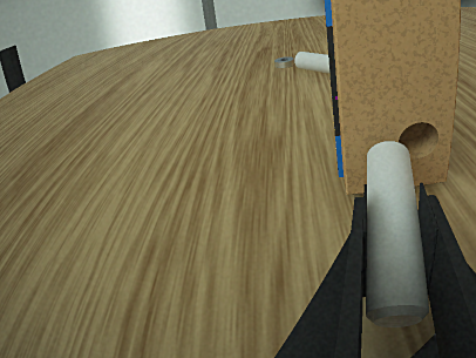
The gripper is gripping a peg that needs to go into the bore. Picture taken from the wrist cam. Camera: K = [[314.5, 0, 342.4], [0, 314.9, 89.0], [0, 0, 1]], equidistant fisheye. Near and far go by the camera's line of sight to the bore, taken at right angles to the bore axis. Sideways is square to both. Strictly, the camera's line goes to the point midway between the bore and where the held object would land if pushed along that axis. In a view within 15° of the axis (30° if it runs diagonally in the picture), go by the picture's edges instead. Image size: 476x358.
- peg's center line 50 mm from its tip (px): [395, 276]
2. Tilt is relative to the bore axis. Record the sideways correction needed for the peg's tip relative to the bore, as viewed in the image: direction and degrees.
Left, 11°
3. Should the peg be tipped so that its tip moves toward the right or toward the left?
Its tip should move toward the left.
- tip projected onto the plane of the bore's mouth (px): [387, 151]
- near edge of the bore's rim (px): [411, 124]
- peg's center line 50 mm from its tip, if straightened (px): [425, 257]
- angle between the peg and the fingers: 21°
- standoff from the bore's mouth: 1.5 mm
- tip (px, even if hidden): [387, 153]
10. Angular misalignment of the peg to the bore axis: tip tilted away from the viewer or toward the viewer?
toward
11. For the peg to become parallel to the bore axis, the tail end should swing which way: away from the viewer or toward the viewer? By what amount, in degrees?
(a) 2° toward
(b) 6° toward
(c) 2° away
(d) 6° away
b
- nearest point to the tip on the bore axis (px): [419, 143]
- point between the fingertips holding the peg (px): [392, 215]
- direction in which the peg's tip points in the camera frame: [0.05, -0.53, 0.85]
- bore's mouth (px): [418, 141]
